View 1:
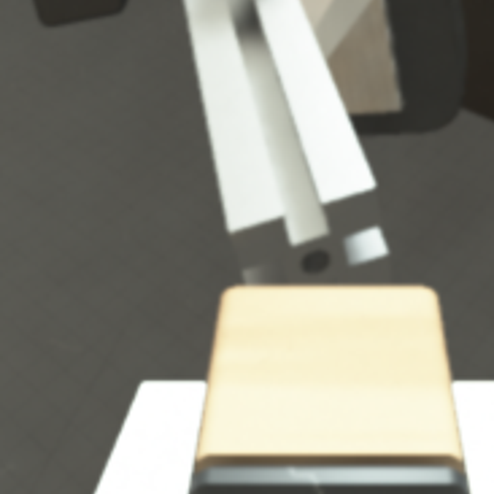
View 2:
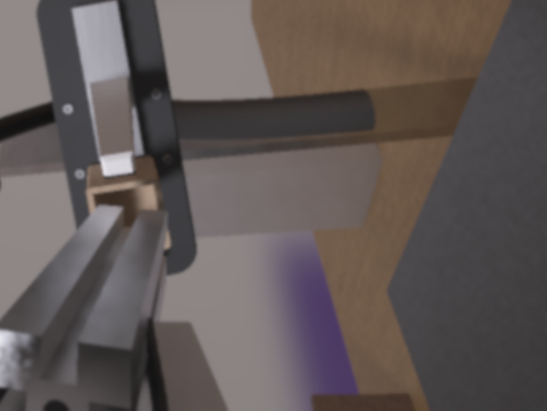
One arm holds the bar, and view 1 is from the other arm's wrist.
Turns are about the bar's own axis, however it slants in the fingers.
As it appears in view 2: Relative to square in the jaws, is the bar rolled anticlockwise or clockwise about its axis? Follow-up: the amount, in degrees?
clockwise, 3 degrees

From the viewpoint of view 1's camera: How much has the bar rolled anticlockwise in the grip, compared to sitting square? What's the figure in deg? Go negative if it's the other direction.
3

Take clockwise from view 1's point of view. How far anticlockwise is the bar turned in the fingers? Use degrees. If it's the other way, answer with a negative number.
3
